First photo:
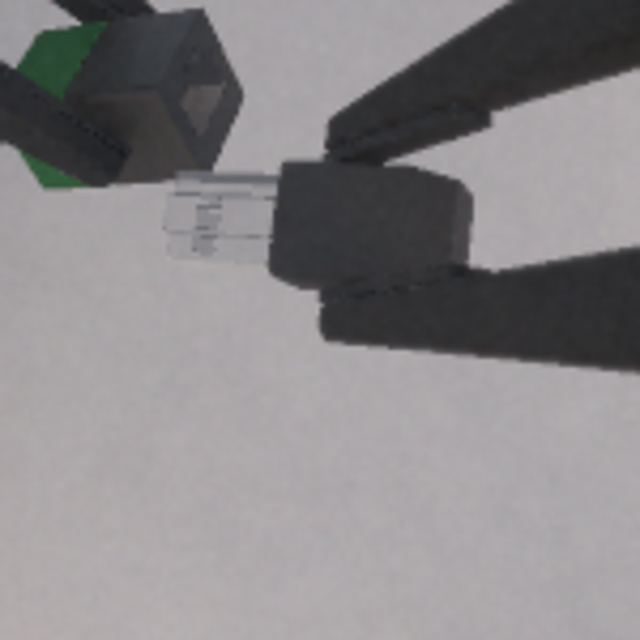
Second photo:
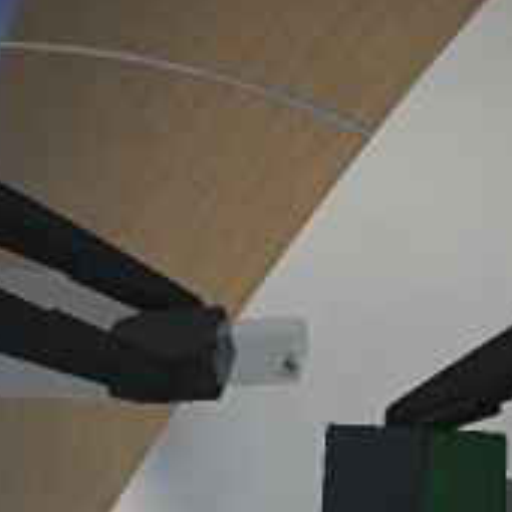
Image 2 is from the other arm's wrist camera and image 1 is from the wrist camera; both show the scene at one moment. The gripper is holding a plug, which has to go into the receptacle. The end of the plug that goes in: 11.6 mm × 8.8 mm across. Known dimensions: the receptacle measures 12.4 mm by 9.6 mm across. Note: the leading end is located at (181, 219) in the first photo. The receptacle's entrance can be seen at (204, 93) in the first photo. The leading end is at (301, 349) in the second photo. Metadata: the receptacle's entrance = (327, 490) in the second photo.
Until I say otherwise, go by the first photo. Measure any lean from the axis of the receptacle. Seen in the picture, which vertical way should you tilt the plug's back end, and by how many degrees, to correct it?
Up, 5°
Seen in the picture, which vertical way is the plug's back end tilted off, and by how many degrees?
Down, 5°
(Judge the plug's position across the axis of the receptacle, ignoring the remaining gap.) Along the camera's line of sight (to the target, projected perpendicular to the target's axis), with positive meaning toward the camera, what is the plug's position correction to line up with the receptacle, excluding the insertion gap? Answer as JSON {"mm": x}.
{"mm": -19.3}
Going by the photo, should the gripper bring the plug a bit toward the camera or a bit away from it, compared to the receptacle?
A bit away from the camera, 19.3 mm.
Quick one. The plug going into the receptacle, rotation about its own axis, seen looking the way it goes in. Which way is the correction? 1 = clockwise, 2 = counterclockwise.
1
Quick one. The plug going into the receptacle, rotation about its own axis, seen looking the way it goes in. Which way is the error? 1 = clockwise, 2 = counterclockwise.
2
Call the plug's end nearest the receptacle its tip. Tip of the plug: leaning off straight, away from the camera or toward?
Toward
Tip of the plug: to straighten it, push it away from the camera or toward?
Away
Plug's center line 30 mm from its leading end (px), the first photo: (404, 233)
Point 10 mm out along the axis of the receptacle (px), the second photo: (269, 488)
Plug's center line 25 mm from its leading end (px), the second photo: (172, 355)
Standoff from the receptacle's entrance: 6.0 mm
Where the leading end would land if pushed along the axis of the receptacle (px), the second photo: (335, 350)
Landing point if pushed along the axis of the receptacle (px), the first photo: (141, 221)
